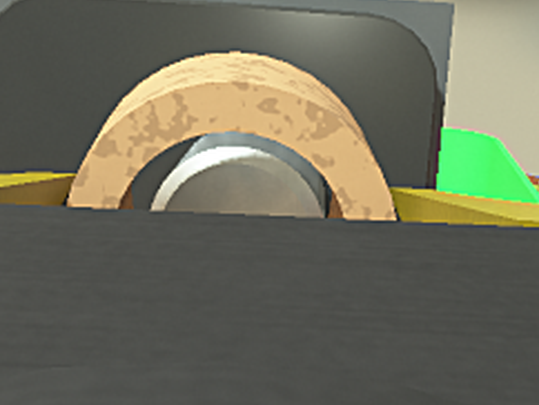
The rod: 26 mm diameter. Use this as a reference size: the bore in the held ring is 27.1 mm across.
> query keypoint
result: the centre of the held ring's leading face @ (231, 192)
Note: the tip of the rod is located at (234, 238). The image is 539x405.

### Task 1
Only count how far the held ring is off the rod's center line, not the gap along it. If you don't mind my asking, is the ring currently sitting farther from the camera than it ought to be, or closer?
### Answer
closer

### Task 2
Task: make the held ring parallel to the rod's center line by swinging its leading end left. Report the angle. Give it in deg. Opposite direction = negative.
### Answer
-7

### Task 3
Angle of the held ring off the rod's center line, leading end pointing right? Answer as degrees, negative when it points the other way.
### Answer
-7

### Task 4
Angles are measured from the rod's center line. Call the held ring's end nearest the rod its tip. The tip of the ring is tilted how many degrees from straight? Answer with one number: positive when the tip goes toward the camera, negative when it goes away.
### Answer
+4°

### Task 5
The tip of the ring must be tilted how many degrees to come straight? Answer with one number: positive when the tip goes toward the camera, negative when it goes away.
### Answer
-4°

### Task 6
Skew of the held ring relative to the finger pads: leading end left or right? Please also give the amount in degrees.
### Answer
0°

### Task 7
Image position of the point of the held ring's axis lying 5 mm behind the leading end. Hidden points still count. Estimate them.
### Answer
(230, 205)

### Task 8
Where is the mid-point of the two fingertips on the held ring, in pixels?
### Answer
(231, 200)

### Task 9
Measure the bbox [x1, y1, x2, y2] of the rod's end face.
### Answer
[159, 163, 310, 312]

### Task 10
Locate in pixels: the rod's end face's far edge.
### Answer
(208, 307)

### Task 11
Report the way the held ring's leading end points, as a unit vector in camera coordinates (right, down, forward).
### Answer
[0.02, -0.20, 0.98]

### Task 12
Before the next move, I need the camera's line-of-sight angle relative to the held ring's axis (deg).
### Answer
20

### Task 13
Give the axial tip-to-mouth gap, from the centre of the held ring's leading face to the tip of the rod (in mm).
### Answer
6.3

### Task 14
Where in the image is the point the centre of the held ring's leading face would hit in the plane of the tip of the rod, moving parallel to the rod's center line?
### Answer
(235, 181)
